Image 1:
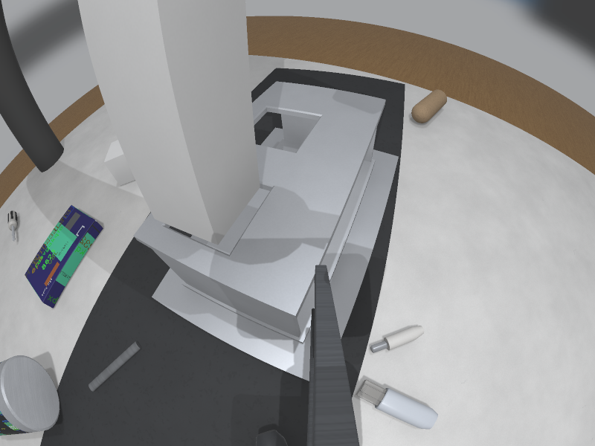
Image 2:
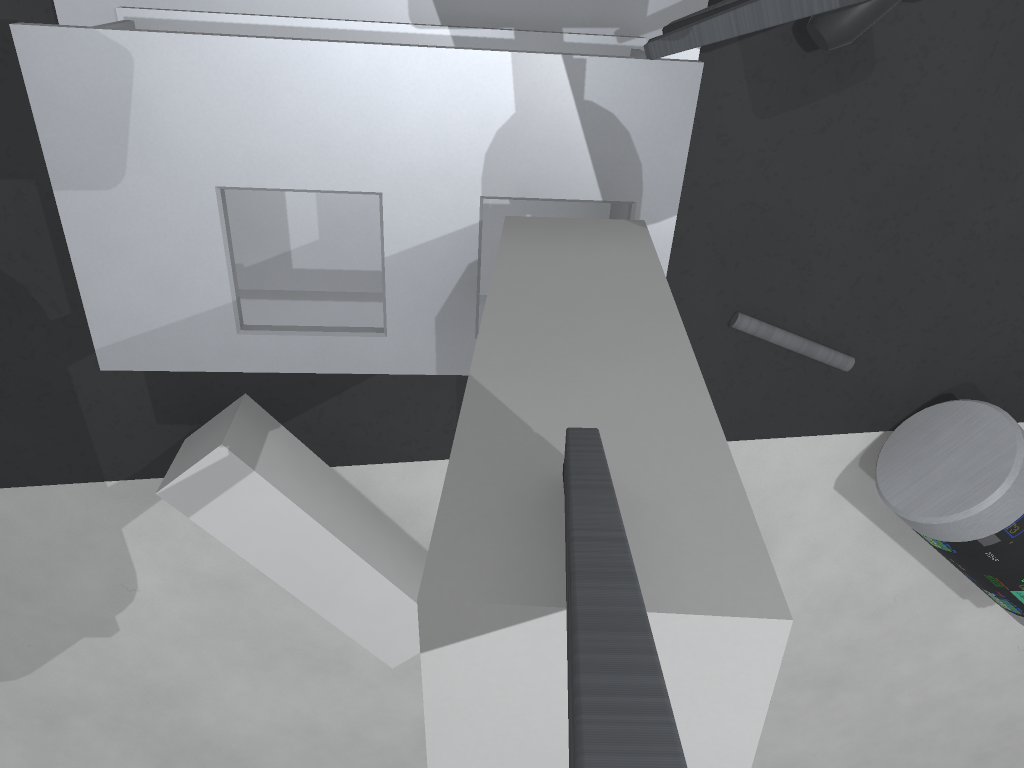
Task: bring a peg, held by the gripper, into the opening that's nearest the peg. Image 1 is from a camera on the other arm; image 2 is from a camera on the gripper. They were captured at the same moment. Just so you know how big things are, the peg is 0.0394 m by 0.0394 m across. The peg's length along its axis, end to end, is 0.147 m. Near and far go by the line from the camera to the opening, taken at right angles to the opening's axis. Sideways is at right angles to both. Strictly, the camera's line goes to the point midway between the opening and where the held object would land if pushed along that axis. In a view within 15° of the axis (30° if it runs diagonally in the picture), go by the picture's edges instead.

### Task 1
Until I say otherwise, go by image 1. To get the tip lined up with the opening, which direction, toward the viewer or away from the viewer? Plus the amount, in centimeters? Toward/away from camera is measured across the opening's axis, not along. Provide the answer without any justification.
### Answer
0.25 cm away
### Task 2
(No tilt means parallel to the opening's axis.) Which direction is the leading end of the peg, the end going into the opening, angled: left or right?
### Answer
left
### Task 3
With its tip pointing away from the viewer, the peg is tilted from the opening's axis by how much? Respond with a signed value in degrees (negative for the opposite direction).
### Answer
-3.1
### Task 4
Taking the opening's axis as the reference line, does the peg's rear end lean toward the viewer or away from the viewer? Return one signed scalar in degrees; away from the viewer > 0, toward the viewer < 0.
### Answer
3.1
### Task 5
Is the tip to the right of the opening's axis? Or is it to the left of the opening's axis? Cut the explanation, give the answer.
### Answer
left
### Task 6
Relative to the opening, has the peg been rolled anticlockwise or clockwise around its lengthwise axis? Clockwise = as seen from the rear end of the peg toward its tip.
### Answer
anticlockwise
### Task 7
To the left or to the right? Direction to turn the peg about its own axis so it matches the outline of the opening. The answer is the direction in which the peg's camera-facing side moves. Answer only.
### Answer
left
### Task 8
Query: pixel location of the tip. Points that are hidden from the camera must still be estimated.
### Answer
x=206, y=202
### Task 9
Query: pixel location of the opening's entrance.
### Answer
x=216, y=205
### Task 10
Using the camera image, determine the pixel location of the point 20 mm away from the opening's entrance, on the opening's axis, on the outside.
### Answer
x=204, y=178
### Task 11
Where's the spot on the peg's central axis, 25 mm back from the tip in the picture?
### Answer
x=194, y=161
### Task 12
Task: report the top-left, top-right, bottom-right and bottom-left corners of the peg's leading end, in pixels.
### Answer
x=199, y=171, x=260, y=187, x=218, y=245, x=154, y=219
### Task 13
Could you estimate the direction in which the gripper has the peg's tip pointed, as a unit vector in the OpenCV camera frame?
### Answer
[-0.01, 0.66, 0.75]
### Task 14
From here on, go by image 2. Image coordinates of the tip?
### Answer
x=570, y=283
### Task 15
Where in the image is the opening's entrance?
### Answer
x=552, y=273
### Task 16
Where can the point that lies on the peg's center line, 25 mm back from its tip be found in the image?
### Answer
x=572, y=317
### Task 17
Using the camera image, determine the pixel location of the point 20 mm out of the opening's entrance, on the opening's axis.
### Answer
x=561, y=300
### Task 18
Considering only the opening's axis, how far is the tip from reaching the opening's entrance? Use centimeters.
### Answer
0.73 cm
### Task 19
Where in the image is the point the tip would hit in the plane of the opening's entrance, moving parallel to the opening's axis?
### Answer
x=567, y=274
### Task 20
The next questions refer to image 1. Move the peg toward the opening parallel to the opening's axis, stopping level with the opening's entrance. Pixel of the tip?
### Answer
x=211, y=211
